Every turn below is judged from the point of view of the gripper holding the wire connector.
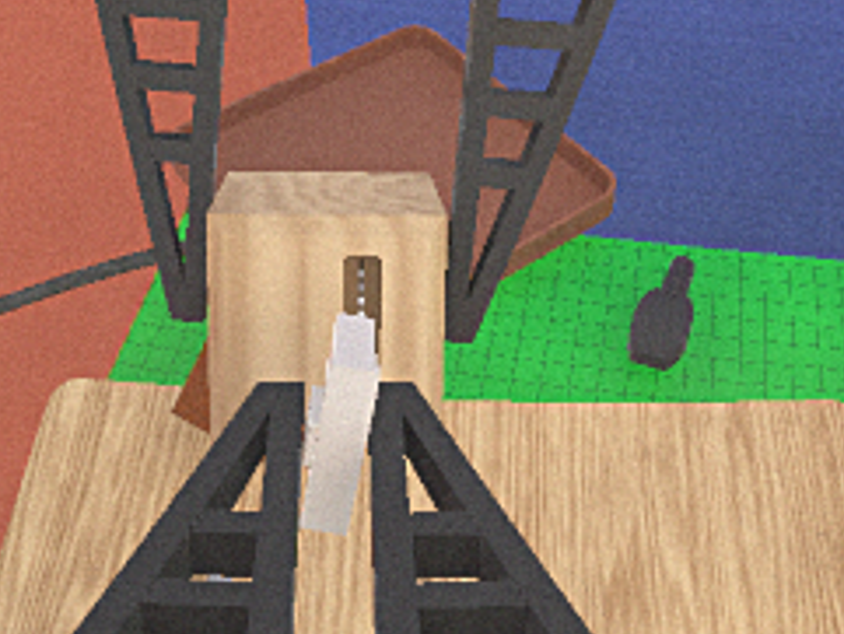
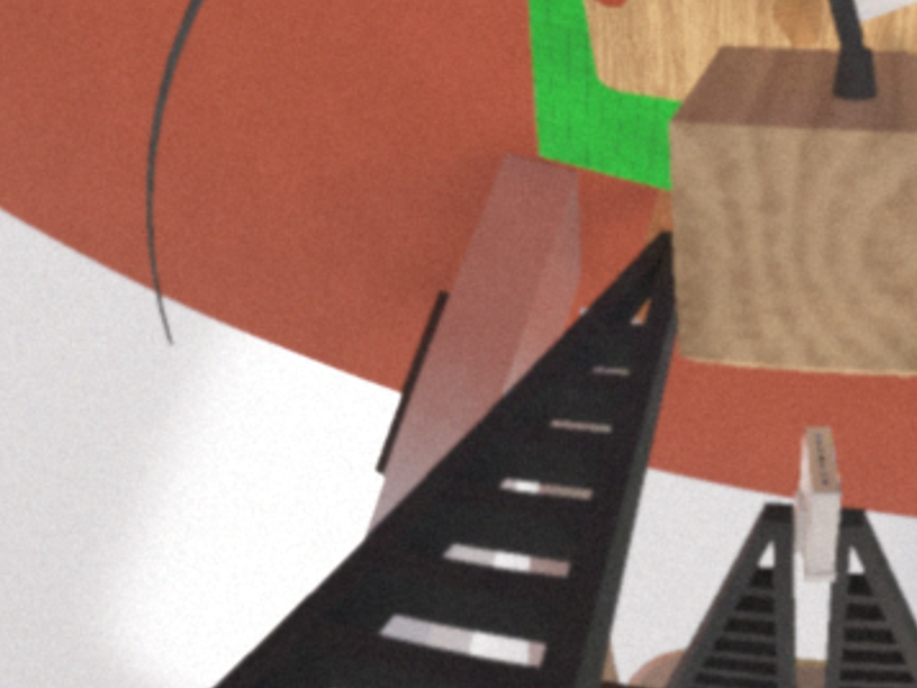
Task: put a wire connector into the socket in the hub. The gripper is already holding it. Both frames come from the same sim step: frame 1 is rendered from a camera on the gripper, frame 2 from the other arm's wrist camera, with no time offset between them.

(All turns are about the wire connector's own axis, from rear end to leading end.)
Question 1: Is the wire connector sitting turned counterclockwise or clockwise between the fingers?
clockwise
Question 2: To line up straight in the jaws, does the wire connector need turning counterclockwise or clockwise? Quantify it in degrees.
counterclockwise, 9.9 deg
